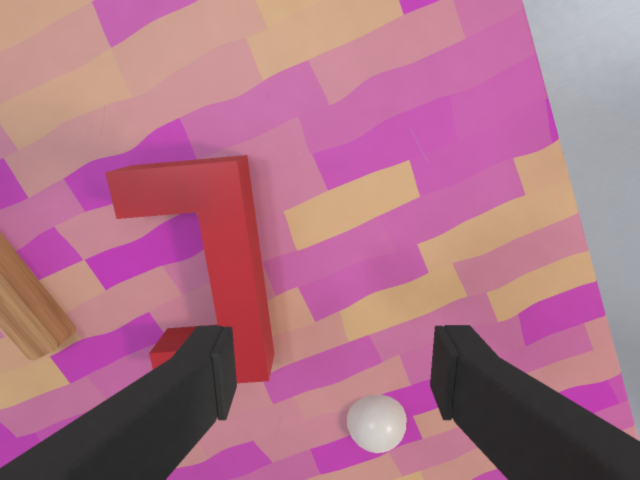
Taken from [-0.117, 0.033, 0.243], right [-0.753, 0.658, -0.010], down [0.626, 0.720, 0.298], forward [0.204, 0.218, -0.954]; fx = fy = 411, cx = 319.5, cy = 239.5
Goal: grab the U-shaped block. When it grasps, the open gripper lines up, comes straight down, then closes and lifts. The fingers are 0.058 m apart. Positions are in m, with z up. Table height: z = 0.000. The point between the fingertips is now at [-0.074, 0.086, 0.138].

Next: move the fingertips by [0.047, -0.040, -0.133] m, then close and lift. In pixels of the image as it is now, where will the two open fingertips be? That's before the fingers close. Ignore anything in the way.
[178, 232] and [274, 232]

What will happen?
It's held firmly, and lifts cleanly.

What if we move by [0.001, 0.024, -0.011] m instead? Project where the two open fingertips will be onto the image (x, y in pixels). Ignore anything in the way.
[290, 387] and [464, 387]

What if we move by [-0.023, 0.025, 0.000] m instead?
[348, 368] and [544, 367]

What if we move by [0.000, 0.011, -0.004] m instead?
[263, 373] and [450, 373]

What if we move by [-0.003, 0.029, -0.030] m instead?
[311, 356] and [465, 355]

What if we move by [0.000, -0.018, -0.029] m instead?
[215, 275] and [380, 275]

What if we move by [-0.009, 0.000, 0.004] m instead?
[254, 347] and [460, 346]

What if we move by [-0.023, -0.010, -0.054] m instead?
[286, 232] and [430, 231]

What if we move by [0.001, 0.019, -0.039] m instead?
[286, 333] and [432, 332]
